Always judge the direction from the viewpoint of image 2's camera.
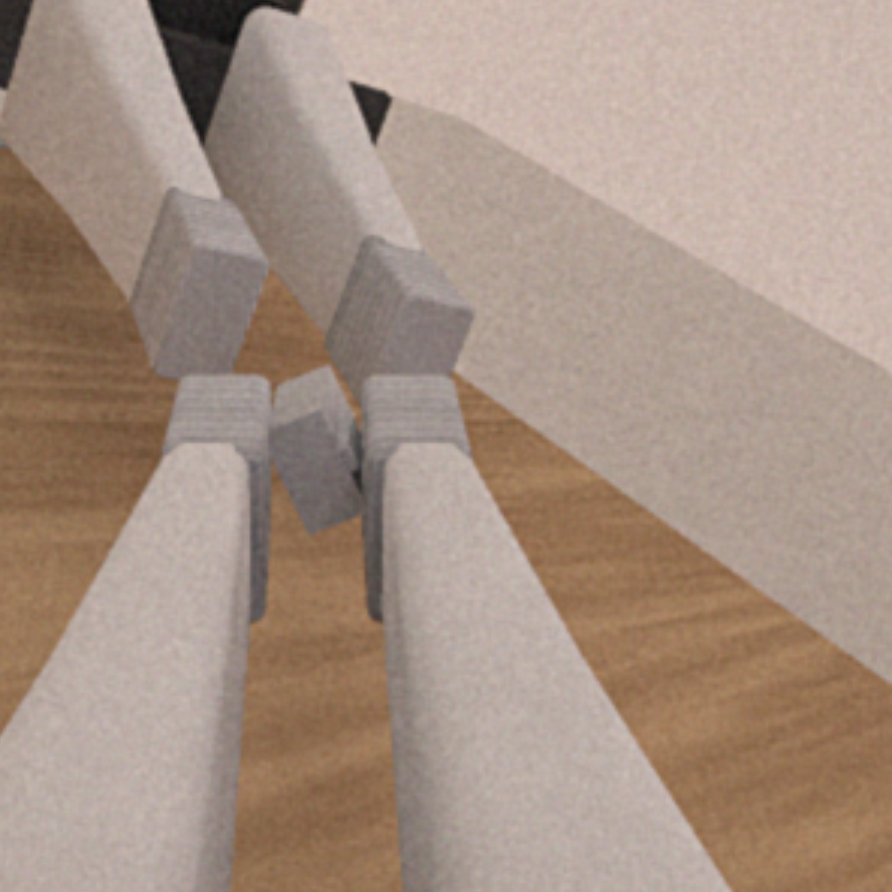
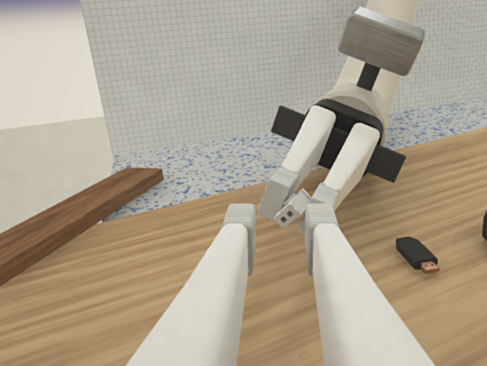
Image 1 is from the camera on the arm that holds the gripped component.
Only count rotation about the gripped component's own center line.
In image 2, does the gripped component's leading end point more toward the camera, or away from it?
Toward
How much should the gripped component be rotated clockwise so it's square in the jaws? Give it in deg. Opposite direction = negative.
-24.5
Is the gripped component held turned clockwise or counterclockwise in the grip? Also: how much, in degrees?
24.5° clockwise
